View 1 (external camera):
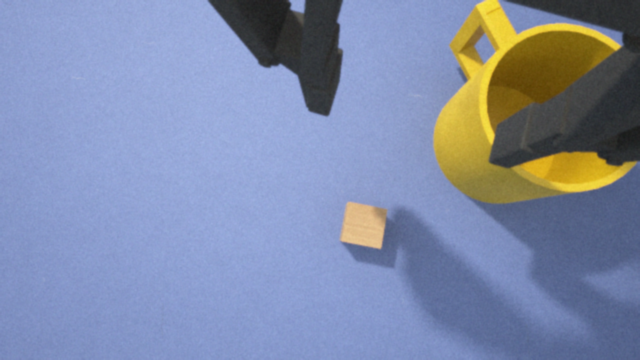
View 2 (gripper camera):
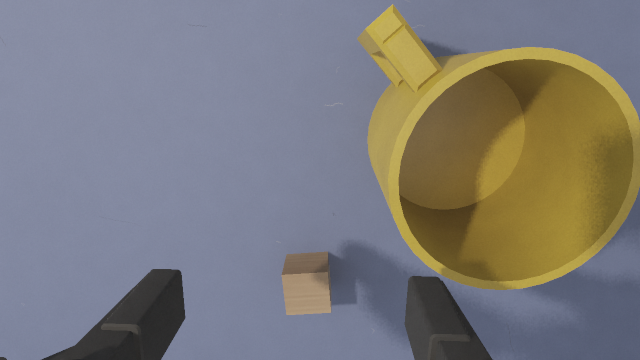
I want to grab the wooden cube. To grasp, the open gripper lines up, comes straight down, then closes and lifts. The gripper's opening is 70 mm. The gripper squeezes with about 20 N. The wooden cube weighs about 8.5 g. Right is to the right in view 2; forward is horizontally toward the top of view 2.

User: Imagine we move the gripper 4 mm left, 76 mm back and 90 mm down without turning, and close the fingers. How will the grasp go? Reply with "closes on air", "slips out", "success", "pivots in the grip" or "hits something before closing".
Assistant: closes on air
